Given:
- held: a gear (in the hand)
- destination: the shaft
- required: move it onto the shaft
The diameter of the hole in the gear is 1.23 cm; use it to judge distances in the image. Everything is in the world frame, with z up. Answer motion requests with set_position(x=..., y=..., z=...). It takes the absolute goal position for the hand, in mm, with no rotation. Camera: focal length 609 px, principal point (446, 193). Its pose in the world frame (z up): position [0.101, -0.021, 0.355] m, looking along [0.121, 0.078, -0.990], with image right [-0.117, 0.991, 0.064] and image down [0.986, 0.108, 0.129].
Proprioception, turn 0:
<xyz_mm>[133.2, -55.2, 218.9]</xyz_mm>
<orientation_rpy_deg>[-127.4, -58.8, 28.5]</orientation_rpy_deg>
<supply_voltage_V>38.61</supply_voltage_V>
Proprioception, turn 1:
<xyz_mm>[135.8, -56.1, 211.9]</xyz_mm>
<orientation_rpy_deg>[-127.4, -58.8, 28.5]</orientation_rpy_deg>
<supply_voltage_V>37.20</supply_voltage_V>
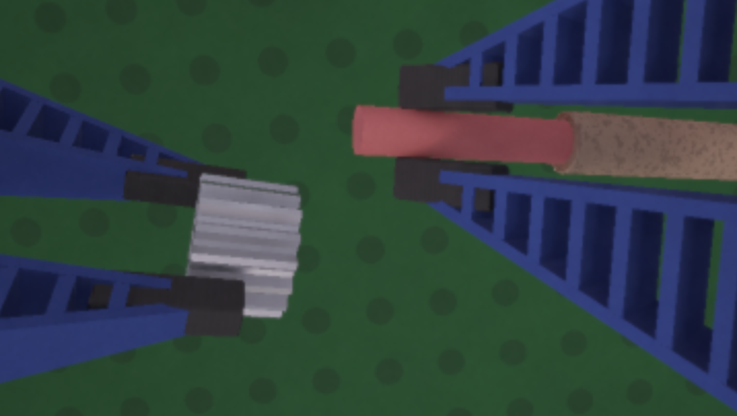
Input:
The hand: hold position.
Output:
set_position(x=135.8, y=-56.1, z=211.9)

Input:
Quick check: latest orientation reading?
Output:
[-127.4, -58.8, 28.5]

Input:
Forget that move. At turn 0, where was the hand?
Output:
[133.2, -55.2, 218.9]
